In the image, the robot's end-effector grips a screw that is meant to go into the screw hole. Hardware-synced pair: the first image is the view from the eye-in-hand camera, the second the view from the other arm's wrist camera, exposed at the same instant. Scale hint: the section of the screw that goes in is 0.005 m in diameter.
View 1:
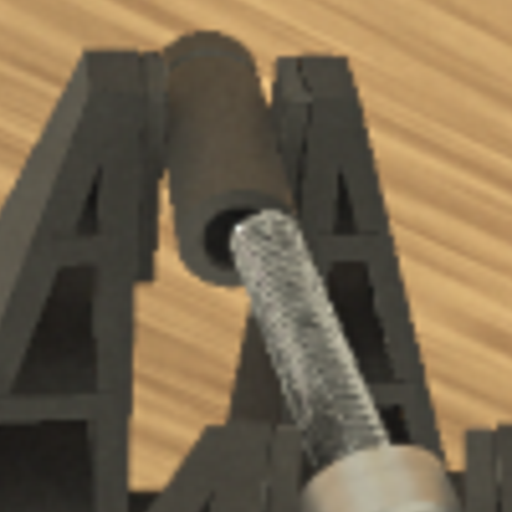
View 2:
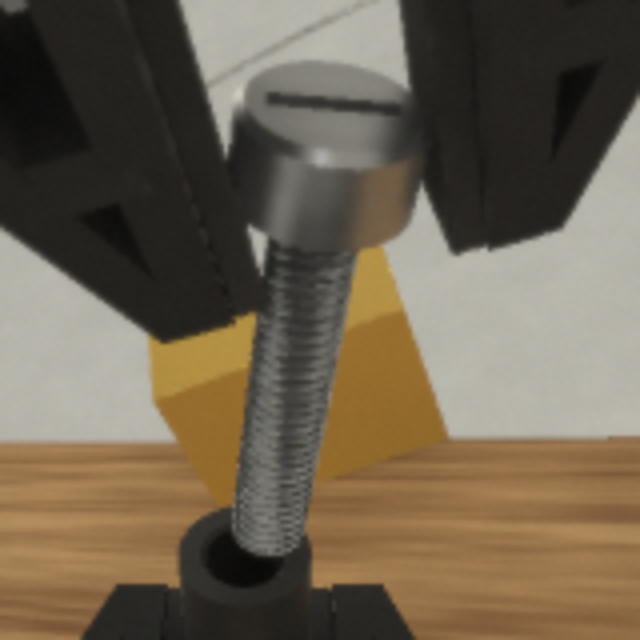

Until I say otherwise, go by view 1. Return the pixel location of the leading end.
(263, 237)
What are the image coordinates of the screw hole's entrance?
(239, 239)
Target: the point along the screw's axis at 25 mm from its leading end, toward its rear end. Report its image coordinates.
(367, 495)
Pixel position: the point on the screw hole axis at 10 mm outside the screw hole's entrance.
(257, 329)
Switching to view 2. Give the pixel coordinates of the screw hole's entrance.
(244, 553)
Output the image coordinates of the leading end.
(267, 529)
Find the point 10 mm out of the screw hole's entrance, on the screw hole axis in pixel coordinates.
(240, 443)
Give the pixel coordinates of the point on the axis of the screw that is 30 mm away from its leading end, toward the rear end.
(333, 112)
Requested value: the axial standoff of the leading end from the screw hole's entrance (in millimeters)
1.2 mm
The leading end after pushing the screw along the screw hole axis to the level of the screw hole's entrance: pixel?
(267, 541)
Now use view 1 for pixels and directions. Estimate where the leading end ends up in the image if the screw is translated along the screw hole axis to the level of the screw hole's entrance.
(261, 227)
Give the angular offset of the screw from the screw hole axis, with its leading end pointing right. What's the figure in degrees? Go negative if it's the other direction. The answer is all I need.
-6
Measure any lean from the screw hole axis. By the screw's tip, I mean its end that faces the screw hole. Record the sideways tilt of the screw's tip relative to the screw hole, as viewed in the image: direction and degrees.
Left, 6°
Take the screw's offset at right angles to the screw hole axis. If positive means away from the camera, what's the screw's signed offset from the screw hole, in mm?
-0.6 mm
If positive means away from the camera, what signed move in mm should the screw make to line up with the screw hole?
+0.6 mm
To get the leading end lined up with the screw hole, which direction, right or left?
left
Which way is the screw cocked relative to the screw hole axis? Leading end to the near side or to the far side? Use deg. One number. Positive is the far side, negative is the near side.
-3
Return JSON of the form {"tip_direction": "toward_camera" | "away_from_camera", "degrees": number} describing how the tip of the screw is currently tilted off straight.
{"tip_direction": "toward_camera", "degrees": 3}
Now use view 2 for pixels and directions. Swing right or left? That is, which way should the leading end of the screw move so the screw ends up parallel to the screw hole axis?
right
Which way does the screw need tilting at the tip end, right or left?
Right
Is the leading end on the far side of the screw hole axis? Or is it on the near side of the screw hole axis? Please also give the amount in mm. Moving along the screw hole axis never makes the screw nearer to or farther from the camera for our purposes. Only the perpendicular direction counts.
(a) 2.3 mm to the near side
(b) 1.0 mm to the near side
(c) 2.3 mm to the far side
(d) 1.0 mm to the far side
d
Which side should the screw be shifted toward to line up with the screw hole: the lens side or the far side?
the lens side
